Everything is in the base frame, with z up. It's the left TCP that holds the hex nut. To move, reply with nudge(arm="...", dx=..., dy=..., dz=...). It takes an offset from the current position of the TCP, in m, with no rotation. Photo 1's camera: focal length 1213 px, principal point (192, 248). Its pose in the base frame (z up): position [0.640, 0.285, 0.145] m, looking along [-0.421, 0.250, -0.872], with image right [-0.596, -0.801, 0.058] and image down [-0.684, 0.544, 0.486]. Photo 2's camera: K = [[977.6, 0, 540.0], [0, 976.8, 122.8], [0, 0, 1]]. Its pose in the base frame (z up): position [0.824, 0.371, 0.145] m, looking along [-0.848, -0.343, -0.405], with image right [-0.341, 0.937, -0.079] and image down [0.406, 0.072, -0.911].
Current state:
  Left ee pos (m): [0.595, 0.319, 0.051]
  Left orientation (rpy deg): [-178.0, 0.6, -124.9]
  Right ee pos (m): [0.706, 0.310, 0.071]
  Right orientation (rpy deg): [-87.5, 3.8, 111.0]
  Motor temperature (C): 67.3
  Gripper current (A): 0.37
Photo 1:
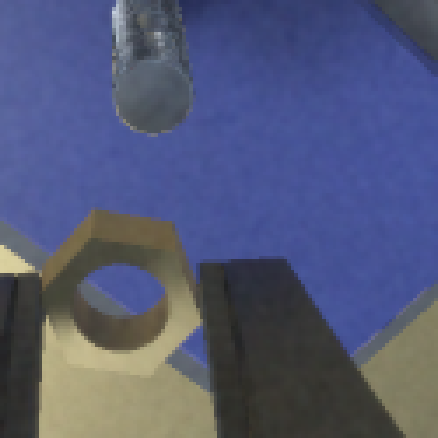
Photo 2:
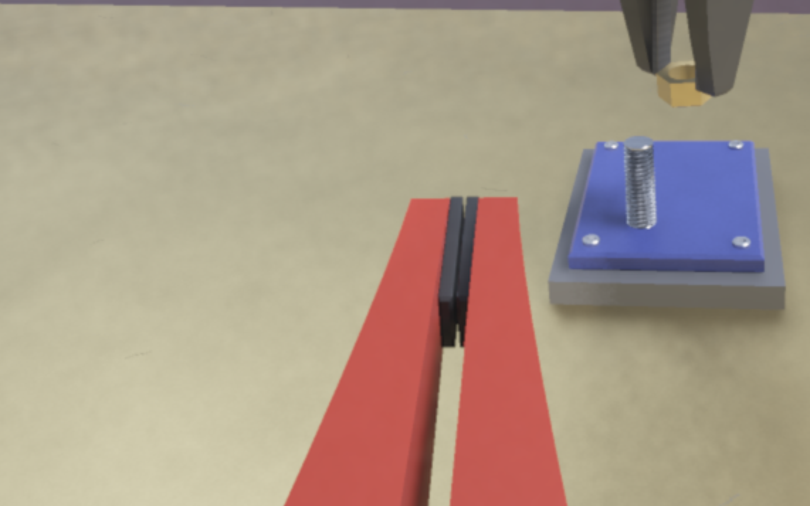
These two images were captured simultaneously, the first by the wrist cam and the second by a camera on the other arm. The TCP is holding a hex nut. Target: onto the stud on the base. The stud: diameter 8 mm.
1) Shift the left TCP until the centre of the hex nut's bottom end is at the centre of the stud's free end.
nudge(arm="left", dx=0.009, dy=-0.011, dz=-0.010)

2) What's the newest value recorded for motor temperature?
67.3 C
